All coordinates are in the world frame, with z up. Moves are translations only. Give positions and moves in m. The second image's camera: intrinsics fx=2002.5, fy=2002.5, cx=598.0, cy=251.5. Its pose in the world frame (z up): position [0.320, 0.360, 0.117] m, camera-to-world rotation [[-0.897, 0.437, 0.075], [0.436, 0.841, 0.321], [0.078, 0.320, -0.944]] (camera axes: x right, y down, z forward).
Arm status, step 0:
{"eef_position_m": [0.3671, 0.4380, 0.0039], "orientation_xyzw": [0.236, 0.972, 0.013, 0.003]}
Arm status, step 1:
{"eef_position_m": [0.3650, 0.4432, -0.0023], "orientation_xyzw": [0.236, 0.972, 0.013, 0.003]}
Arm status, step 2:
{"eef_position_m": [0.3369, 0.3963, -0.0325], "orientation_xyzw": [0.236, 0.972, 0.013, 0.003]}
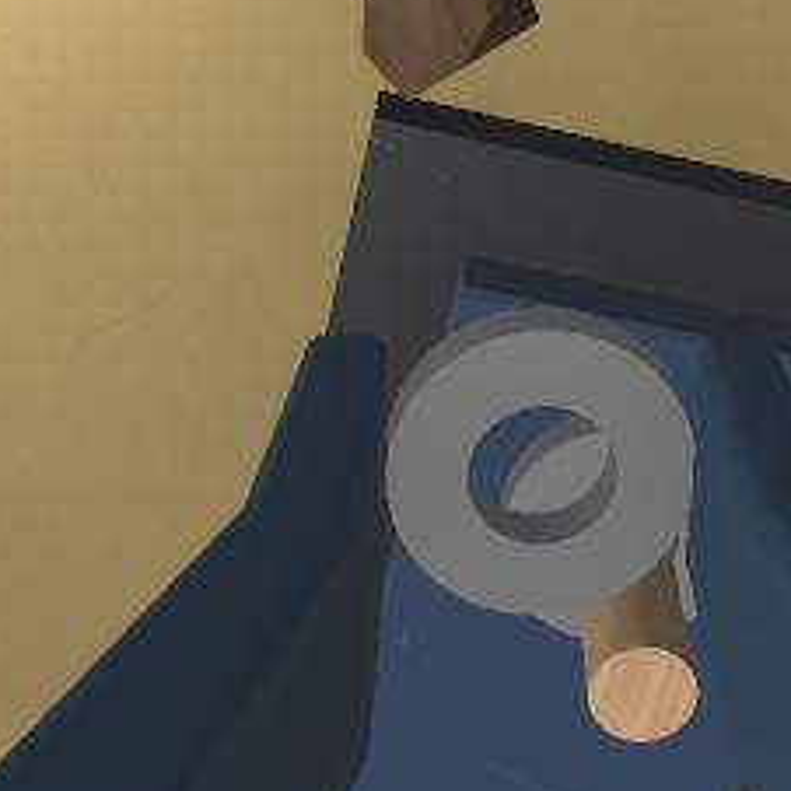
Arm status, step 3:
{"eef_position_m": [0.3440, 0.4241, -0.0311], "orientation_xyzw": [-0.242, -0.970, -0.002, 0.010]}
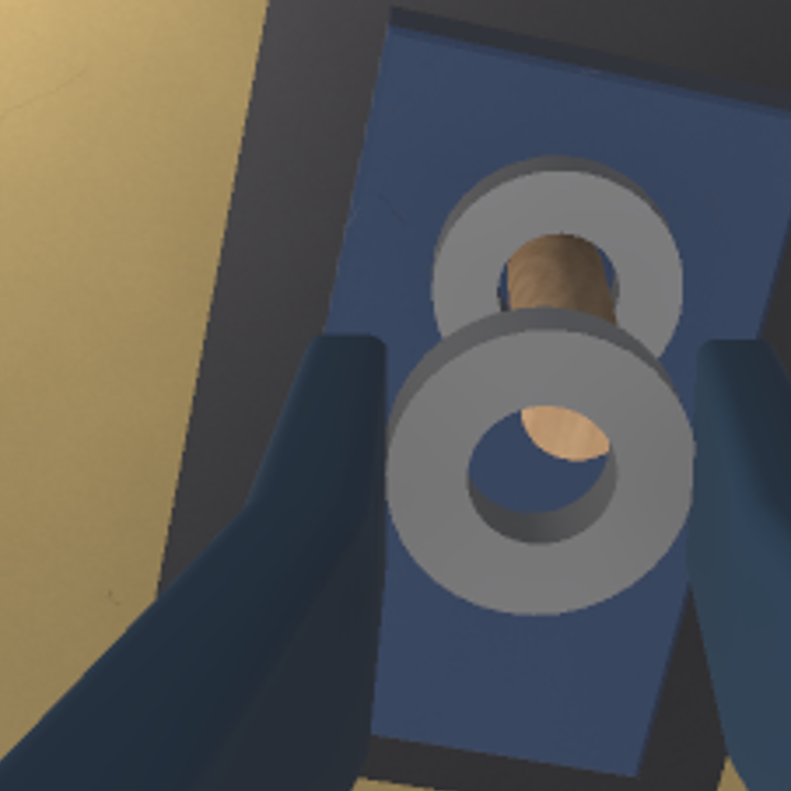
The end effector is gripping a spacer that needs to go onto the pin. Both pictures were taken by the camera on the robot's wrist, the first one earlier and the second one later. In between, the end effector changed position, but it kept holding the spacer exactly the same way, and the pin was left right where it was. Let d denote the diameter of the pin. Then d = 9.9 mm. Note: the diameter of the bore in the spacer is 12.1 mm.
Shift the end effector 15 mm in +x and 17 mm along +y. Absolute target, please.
[0.3590, 0.4411, -0.0311]

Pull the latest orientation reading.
[-0.242, -0.970, -0.002, 0.010]

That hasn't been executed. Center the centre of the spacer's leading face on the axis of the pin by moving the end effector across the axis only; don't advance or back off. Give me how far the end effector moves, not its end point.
[-0.0039, 0.0009, 0.0000]
